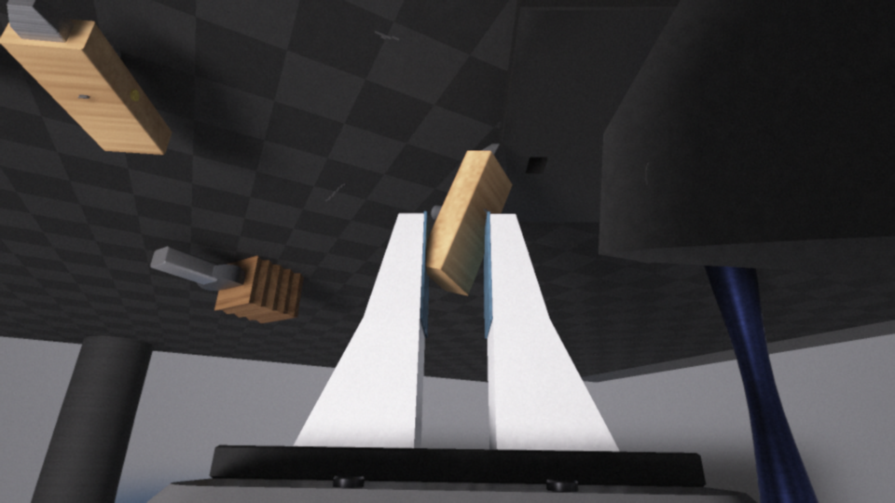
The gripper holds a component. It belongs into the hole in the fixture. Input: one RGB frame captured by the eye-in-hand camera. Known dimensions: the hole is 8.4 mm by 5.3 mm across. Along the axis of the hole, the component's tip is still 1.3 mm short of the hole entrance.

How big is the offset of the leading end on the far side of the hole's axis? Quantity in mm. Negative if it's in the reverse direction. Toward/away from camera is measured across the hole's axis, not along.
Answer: -11
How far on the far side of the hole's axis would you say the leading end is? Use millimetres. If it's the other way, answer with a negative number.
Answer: -11
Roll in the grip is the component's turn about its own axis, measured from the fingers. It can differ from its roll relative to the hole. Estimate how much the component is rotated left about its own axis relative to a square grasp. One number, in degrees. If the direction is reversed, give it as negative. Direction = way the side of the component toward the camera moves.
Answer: 30
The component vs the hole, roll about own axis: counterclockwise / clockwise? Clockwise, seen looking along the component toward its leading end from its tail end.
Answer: Counterclockwise
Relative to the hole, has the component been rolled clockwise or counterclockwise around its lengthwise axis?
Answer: Counterclockwise
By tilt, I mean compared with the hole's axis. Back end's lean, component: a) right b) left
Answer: b
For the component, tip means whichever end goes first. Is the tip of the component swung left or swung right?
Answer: It's swung right.
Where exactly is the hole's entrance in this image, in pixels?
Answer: [536, 165]
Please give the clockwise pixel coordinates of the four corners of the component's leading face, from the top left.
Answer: [491, 144], [499, 143], [505, 153], [497, 153]
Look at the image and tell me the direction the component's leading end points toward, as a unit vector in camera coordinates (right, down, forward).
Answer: [0.37, -0.87, 0.33]
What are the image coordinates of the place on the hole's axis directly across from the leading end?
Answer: [536, 169]
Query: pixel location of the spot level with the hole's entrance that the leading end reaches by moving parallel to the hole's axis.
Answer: [498, 145]
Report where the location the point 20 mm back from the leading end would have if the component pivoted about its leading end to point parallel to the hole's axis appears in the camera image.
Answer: [500, 214]
